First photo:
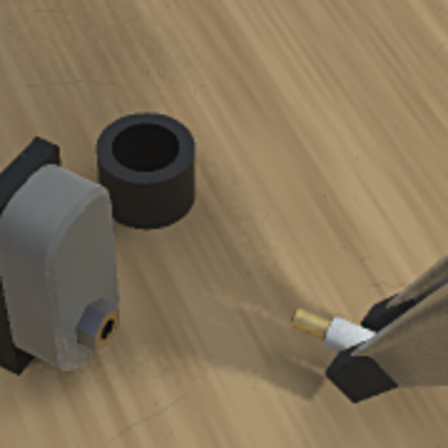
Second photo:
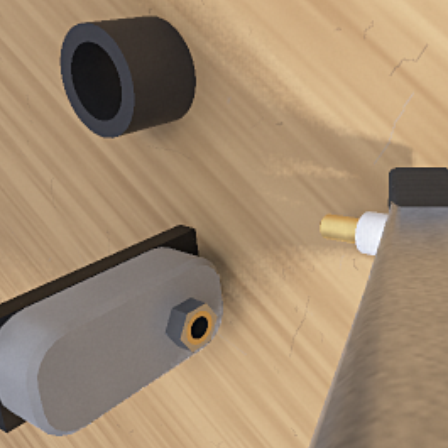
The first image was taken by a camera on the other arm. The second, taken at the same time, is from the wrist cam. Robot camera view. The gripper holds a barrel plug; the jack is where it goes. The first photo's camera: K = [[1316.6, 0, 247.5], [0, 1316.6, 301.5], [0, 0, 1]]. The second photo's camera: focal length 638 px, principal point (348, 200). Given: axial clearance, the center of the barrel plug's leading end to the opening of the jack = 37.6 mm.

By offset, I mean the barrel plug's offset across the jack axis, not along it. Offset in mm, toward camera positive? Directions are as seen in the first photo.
-24 mm

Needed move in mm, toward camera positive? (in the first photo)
24 mm

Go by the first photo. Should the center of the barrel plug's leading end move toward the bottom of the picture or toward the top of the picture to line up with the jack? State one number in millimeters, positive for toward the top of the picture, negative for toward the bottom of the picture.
-25

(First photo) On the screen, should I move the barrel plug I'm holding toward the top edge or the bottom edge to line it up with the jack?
bottom

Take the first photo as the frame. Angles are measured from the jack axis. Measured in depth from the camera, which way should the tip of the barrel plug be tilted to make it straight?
Away from the camera

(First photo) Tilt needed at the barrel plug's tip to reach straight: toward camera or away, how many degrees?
Away, 2°
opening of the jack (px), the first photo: (107, 329)
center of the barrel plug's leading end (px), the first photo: (293, 316)
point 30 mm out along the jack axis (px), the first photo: (205, 378)
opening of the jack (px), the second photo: (199, 327)
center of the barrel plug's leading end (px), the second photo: (324, 225)
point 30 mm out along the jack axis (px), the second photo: (288, 361)
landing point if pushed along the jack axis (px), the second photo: (204, 198)
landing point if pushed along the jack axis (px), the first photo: (176, 261)
